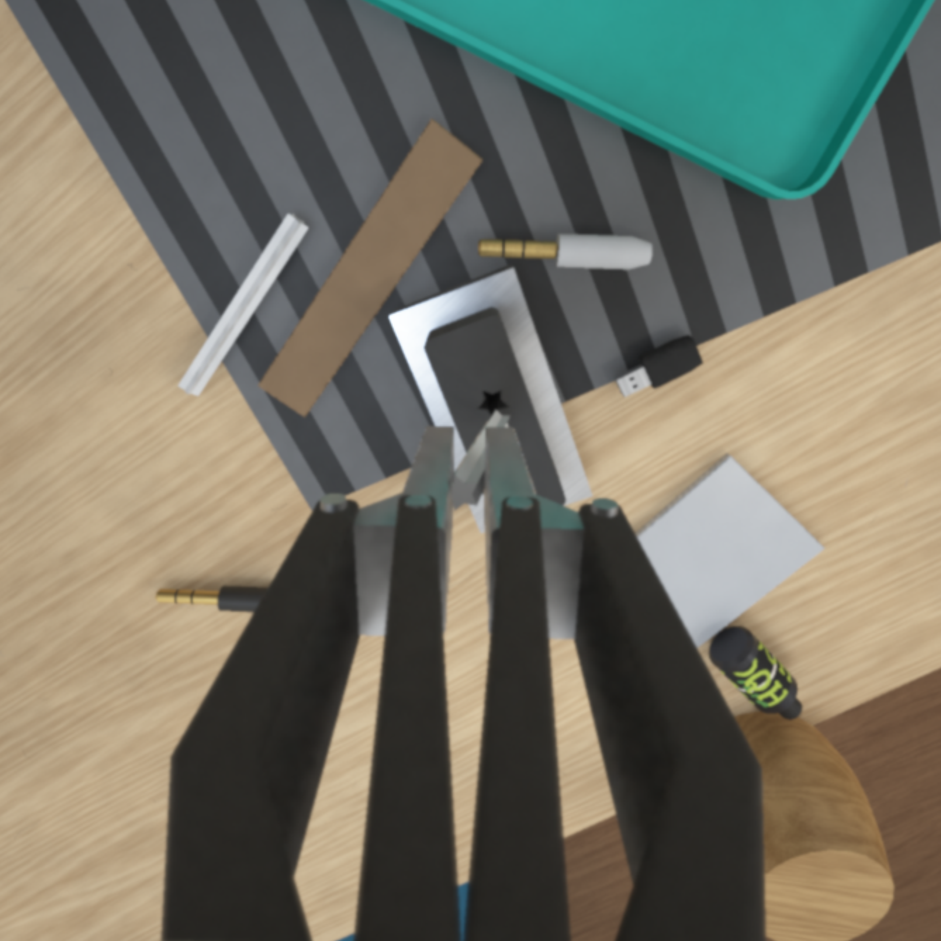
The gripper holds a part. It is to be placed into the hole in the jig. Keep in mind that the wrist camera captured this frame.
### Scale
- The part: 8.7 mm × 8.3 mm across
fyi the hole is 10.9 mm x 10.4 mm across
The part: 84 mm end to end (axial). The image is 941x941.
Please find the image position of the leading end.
[499, 422]
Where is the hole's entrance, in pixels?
[492, 402]
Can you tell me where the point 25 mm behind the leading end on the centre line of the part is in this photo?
[491, 437]
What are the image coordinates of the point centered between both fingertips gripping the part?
[469, 468]
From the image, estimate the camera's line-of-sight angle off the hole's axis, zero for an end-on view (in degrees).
17
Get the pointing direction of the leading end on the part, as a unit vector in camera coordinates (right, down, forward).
[0.16, -0.22, 0.96]
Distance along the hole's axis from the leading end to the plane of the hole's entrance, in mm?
7 mm
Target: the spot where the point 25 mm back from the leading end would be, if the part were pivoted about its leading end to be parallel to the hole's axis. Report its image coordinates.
[502, 447]
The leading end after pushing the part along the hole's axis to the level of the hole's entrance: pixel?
[499, 416]
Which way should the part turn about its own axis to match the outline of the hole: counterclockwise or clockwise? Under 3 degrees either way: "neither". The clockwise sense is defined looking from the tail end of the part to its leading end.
Counterclockwise
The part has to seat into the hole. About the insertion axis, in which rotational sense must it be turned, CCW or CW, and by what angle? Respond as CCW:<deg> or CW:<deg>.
CCW:22
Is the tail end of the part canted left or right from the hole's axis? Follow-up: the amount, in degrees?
7 degrees left
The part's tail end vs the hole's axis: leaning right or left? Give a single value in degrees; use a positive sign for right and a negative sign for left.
-7
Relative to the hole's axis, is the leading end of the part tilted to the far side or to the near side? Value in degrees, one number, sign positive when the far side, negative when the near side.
8
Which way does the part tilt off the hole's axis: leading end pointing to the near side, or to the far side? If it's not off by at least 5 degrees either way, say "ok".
Far side
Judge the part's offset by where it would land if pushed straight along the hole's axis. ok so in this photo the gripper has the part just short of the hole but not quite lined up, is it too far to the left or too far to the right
too far to the right
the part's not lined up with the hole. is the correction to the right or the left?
to the left
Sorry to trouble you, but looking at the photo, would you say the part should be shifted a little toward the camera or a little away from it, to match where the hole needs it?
toward
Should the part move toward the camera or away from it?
toward
